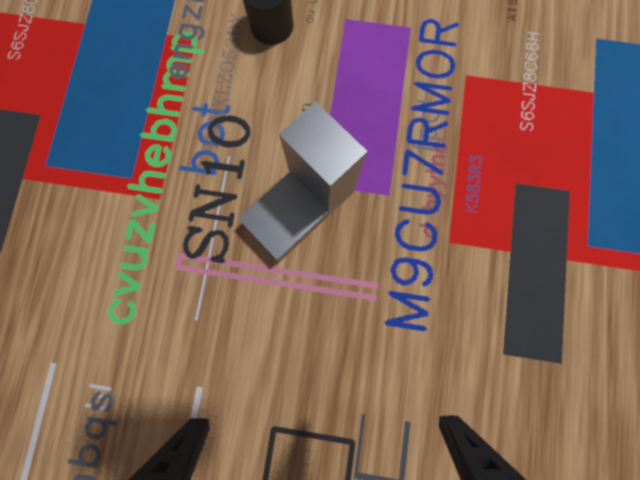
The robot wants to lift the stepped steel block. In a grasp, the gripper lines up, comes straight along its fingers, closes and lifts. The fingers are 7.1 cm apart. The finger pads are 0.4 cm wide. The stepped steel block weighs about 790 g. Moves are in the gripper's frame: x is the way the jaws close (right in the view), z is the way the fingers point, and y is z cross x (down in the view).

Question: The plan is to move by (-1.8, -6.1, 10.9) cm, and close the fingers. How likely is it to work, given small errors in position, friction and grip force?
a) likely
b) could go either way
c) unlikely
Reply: c
